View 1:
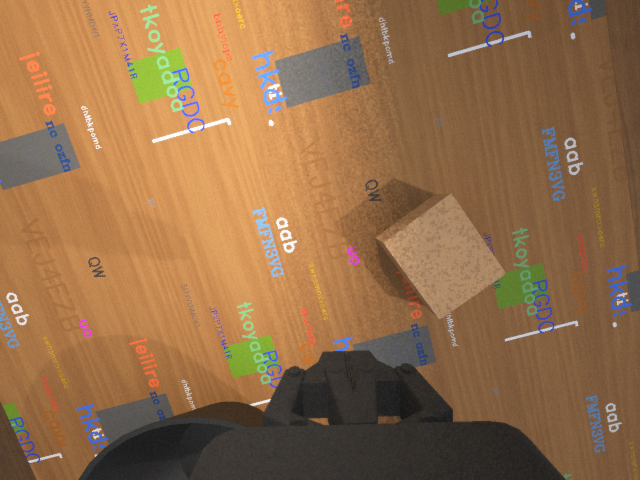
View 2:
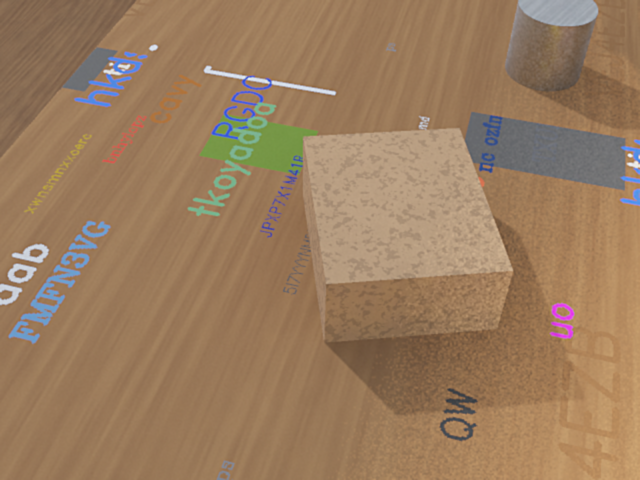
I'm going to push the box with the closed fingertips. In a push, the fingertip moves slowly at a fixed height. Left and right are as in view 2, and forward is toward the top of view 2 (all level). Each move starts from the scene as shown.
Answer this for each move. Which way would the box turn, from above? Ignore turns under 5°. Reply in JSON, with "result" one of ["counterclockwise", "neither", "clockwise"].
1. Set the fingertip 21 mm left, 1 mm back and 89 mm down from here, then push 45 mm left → {"result": "clockwise"}
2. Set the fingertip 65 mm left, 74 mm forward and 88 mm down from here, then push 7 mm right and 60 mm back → {"result": "clockwise"}
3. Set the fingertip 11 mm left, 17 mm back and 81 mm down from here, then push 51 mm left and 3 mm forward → {"result": "clockwise"}
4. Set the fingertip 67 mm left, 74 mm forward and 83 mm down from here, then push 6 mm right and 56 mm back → {"result": "clockwise"}
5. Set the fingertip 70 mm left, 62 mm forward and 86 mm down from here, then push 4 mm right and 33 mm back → {"result": "clockwise"}
